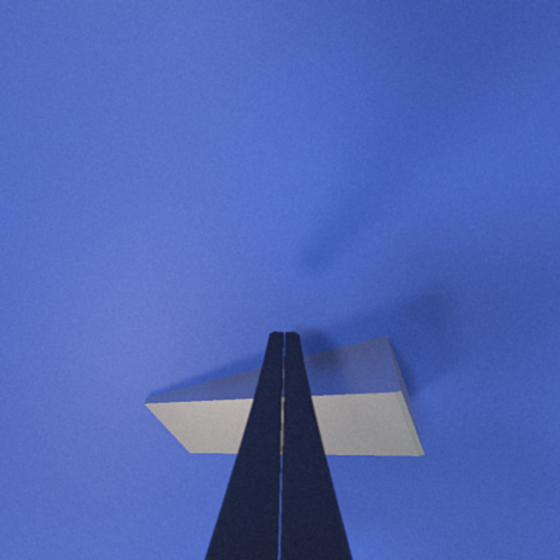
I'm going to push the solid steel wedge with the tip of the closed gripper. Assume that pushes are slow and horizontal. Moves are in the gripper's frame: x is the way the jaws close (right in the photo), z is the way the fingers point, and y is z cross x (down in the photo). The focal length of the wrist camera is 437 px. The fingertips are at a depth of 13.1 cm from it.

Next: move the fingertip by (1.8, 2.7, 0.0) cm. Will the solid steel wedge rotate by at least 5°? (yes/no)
yes
